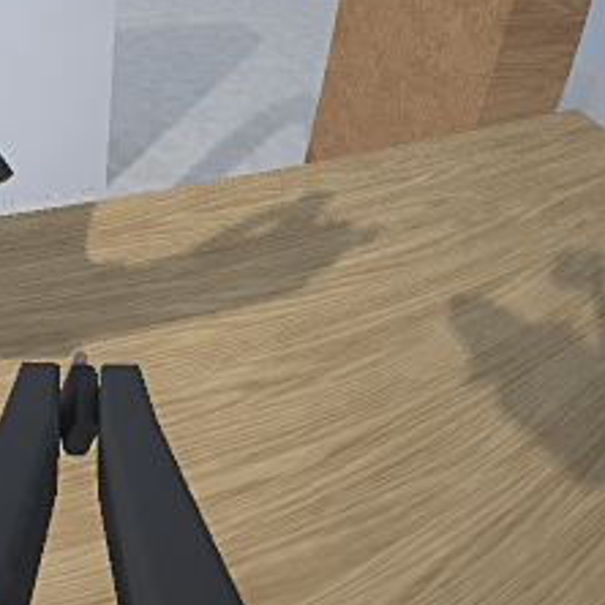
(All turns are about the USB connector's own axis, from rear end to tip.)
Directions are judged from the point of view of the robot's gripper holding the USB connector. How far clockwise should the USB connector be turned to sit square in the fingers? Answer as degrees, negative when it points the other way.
-19
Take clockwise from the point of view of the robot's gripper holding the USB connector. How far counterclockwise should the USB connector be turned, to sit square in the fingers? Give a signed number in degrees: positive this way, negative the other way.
19
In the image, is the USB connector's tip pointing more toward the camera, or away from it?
Away
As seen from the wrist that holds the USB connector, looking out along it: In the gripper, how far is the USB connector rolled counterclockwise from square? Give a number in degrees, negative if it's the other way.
-19
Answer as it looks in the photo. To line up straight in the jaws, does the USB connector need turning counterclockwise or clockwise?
Counterclockwise
